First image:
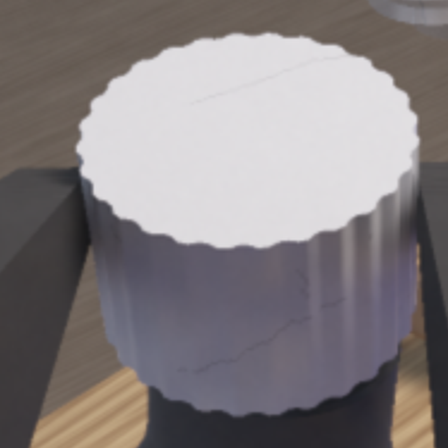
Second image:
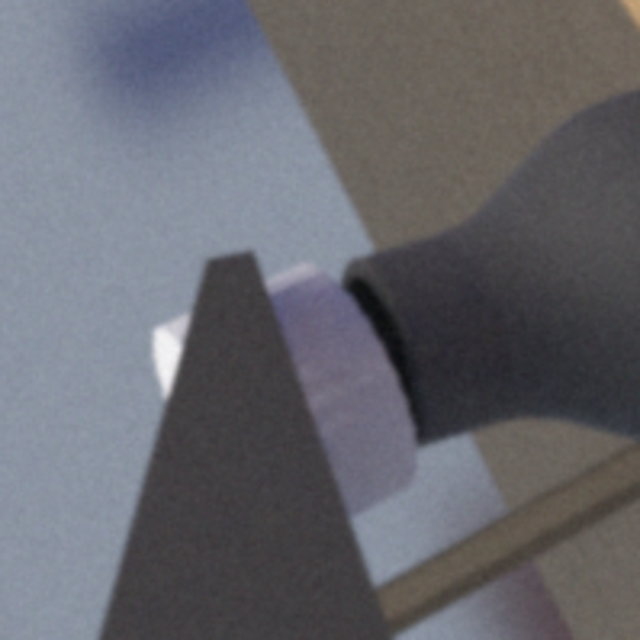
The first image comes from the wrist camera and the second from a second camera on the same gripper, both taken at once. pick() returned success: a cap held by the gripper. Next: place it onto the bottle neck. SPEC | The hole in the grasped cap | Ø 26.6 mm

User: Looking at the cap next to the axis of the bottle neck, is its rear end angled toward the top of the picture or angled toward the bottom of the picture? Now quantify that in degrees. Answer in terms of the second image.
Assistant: 7.6 deg down
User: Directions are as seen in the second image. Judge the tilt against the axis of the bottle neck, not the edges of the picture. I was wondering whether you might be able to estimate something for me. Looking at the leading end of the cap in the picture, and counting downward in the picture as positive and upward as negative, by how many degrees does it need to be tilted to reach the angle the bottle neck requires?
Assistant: +7.6°
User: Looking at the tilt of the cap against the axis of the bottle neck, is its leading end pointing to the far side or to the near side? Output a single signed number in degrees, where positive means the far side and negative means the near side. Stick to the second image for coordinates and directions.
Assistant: 2.0
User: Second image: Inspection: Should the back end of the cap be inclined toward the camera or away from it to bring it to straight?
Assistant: The back end should be inclined 2.0° away from the camera.
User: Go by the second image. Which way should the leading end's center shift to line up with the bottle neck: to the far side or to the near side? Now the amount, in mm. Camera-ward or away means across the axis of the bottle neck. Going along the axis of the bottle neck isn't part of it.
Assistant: 1 mm to the near side
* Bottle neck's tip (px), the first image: [275, 329]
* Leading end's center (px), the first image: [260, 298]
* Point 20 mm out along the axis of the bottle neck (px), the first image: [285, 161]
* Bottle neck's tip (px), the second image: [377, 354]
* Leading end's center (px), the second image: [351, 374]
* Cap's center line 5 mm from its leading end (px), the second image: [317, 391]
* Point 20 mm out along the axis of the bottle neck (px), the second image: [230, 398]
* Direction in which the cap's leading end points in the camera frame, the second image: [0.90, -0.33, 0.29]
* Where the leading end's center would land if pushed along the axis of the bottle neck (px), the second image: [379, 366]
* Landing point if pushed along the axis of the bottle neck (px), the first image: [258, 330]
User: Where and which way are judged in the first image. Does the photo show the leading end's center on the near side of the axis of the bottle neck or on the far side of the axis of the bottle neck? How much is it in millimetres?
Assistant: 0 mm
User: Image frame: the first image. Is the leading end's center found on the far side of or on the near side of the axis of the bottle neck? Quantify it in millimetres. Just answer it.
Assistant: 0 mm
